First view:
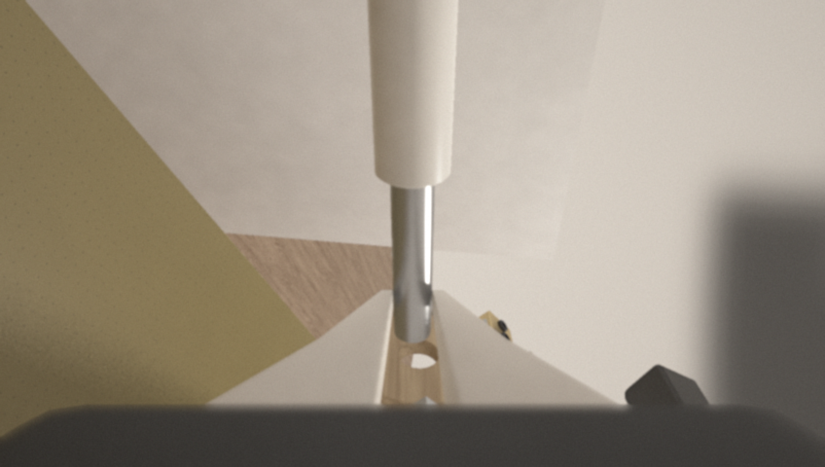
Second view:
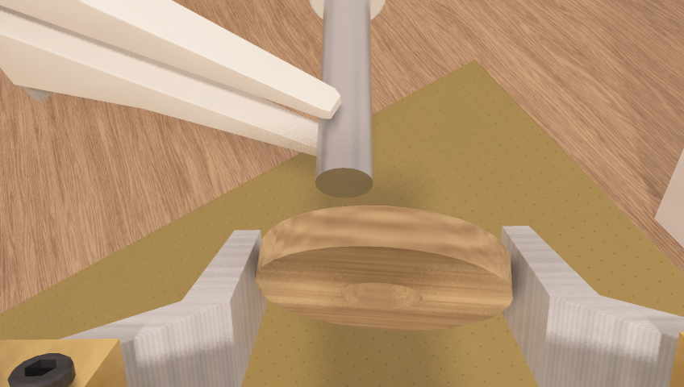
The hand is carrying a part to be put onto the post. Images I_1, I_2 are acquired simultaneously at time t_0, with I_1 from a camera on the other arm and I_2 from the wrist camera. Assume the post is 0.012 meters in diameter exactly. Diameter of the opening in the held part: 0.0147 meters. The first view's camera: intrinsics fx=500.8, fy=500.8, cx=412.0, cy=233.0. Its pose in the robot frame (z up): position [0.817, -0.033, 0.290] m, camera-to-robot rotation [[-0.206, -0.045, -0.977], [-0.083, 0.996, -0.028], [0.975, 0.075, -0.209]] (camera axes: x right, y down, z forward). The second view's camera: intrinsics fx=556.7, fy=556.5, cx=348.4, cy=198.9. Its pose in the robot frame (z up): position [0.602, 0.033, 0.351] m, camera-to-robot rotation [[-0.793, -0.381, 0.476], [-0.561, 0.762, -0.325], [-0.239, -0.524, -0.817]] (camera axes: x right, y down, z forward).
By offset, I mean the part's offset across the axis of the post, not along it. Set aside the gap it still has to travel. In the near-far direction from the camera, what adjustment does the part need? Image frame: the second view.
Move it farther from the camera.

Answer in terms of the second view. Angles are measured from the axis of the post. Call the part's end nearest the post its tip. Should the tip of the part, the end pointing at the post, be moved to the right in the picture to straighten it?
No

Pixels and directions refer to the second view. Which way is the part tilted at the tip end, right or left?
Right

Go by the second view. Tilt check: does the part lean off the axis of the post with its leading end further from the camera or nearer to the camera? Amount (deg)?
2° nearer

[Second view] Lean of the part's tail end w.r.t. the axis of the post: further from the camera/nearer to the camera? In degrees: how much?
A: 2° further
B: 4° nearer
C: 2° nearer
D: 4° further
A

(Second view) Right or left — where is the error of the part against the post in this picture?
Right

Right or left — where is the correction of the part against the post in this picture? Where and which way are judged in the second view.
Left

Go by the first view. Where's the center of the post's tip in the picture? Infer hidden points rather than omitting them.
[412, 329]

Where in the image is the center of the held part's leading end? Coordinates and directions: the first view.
[418, 353]

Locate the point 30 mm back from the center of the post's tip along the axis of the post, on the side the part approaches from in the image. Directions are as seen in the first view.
[412, 393]

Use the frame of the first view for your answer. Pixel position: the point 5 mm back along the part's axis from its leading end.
[418, 364]

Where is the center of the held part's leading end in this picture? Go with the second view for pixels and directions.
[383, 261]

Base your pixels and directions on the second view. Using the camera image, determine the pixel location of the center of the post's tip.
[344, 183]

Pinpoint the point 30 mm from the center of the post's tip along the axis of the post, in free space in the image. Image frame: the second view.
[341, 325]

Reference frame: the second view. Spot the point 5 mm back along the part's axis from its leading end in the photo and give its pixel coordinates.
[381, 286]

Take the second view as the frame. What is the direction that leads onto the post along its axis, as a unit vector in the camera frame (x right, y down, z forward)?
[0.01, -0.87, 0.50]

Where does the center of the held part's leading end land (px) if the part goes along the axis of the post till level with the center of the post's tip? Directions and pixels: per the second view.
[381, 177]

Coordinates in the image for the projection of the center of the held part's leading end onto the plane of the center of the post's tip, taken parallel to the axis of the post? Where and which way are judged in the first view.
[418, 313]
